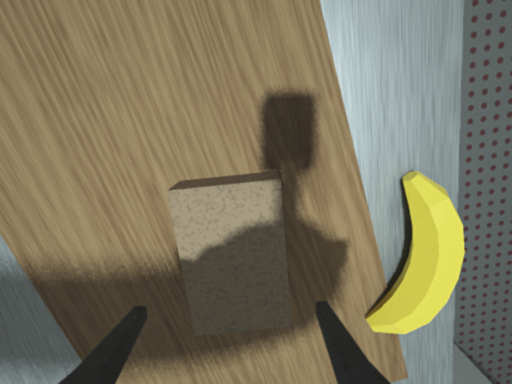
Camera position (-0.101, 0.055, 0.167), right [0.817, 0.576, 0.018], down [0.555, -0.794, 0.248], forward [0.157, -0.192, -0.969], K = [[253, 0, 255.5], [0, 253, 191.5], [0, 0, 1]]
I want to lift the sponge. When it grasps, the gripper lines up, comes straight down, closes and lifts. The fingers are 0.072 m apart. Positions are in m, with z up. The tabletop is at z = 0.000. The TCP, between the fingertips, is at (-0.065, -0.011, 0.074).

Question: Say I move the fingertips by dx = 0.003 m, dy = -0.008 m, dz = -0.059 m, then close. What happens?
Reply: It's held firmly, and lifts cleanly.

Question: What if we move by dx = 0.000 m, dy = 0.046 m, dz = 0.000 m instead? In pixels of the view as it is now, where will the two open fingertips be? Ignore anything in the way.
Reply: (204, 229) and (387, 225)

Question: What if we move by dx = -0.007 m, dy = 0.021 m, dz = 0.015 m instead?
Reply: (141, 287) and (347, 282)

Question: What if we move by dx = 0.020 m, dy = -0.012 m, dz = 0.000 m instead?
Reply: (173, 352) and (333, 347)

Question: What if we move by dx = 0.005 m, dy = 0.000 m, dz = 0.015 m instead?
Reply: (142, 347) and (336, 341)

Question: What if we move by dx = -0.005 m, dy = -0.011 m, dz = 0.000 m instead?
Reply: (124, 324) and (291, 319)

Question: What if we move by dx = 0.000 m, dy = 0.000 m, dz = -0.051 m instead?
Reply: (179, 253) and (295, 251)

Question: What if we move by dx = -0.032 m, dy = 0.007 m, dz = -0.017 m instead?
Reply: (108, 241) and (262, 237)
